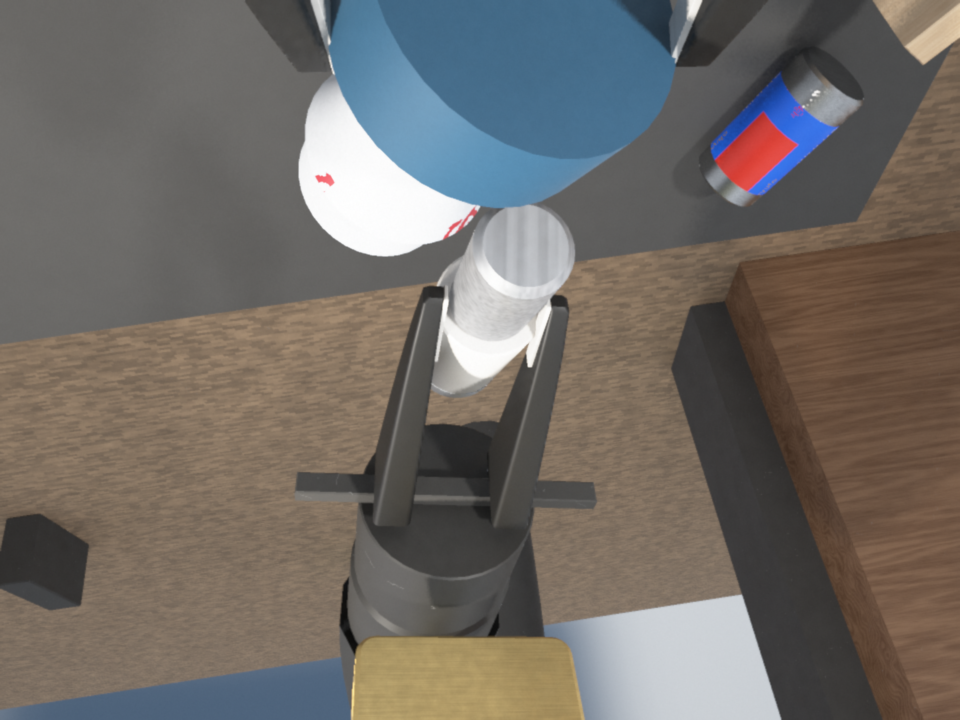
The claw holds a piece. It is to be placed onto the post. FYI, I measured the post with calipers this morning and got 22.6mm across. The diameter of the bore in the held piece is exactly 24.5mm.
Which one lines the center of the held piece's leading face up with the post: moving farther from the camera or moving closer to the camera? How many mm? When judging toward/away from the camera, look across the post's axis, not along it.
0 mm
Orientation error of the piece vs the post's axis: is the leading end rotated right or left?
left
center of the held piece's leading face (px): (375, 181)
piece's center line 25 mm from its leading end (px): (421, 127)
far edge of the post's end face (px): (537, 207)
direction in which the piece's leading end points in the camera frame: [-0.44, 0.17, 0.88]
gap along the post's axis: 5 mm
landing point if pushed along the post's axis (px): (375, 191)
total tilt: 17°
